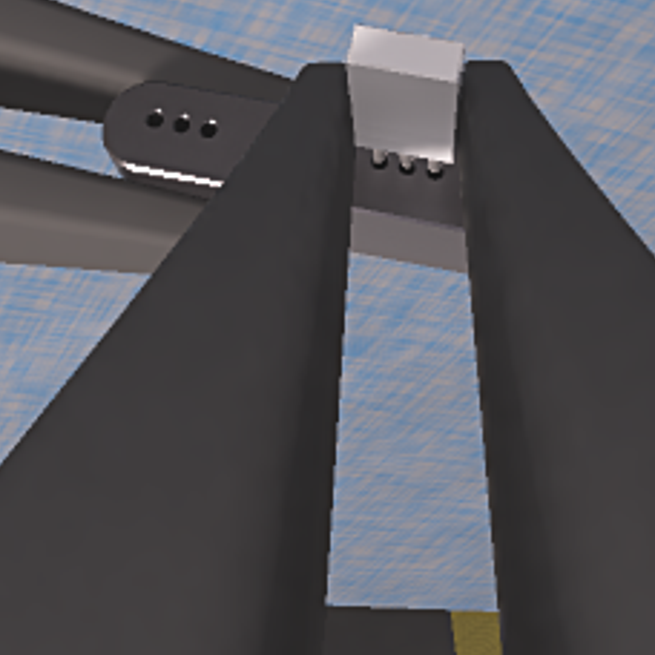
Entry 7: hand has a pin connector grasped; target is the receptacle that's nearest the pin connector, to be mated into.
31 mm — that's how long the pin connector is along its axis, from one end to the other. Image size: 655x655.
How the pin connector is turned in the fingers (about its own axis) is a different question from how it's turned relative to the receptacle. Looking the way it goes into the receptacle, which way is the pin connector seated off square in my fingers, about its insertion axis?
Clockwise
